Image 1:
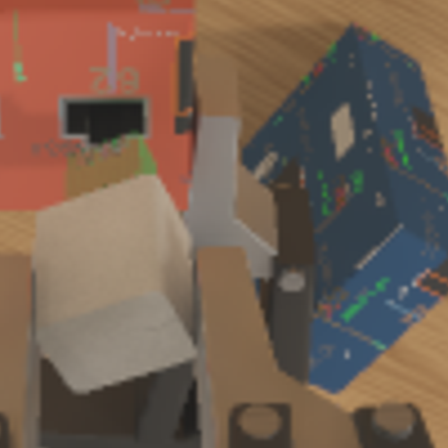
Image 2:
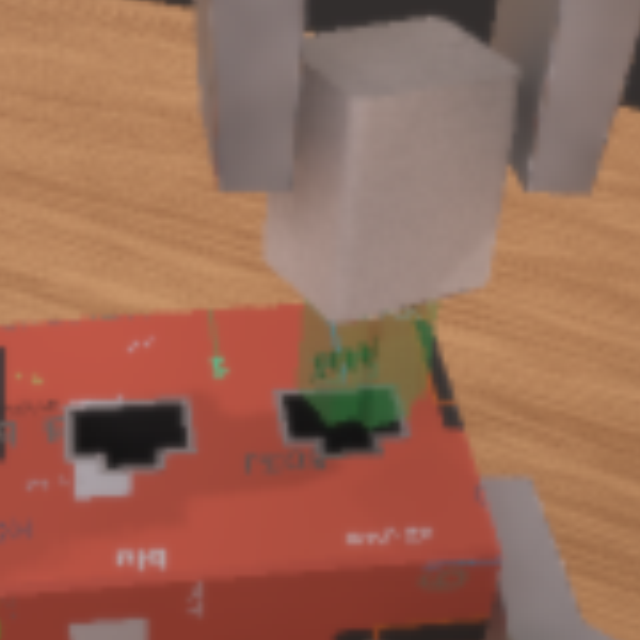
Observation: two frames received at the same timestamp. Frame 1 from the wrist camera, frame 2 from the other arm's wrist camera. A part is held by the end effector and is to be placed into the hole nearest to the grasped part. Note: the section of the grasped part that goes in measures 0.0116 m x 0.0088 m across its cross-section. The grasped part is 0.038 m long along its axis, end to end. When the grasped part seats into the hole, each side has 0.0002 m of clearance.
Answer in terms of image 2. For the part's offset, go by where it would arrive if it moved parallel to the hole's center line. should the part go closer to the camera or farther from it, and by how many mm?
farther from the camera, 3 mm
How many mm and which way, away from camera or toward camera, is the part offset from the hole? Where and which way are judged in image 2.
3 mm toward the camera.
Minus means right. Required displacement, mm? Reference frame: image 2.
2 mm
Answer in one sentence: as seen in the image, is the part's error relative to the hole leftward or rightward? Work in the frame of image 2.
Its error is rightward.
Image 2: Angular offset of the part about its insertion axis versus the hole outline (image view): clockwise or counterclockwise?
counterclockwise
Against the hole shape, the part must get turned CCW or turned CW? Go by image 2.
CW
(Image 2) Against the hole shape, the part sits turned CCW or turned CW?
CCW
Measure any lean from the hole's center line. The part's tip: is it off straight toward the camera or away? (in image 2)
Toward, by 6°.
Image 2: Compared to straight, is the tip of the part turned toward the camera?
Yes
